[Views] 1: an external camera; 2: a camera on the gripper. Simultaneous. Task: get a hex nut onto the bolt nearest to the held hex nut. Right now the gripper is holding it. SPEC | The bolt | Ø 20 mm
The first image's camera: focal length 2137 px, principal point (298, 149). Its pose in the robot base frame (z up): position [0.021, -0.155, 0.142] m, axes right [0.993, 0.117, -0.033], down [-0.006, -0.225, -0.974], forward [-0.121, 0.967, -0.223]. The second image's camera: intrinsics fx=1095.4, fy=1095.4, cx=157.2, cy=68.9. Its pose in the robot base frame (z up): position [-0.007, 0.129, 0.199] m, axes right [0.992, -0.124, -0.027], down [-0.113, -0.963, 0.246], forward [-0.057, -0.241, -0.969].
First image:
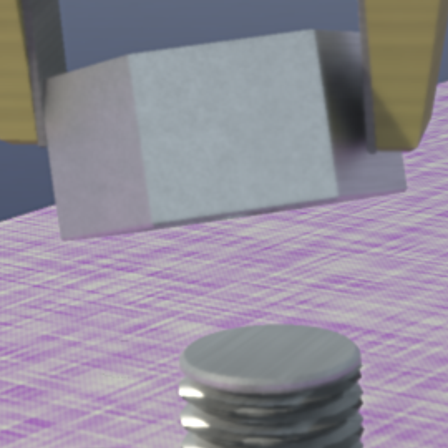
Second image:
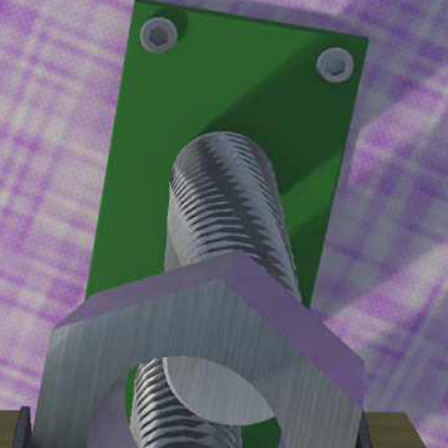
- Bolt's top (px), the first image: (269, 350)
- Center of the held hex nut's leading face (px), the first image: (235, 216)
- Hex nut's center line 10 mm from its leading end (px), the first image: (222, 122)
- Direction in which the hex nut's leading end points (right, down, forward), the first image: [0.14, 0.99, -0.04]
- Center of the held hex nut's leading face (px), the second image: (210, 403)
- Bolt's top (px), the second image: (237, 361)
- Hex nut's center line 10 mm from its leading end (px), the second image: (196, 433)
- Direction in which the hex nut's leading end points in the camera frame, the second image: [0.20, -0.02, 0.98]
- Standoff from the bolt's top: 1.4 cm
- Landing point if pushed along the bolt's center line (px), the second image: (208, 344)
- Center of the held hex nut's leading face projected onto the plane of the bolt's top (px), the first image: (241, 342)
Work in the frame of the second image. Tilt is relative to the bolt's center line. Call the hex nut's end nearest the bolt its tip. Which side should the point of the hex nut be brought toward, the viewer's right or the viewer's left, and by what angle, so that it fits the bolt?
The viewer's left, 9°
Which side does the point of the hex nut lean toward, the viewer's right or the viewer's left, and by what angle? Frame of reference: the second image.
The viewer's right, 9°
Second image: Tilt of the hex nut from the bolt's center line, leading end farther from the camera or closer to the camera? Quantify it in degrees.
14° farther
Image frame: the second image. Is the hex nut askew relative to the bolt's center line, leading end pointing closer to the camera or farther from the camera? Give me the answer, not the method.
Farther
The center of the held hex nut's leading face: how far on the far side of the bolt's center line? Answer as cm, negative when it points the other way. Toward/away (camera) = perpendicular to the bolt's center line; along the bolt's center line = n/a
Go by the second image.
-0.3
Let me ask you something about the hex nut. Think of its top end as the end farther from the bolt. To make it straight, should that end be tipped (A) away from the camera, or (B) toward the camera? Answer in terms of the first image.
B
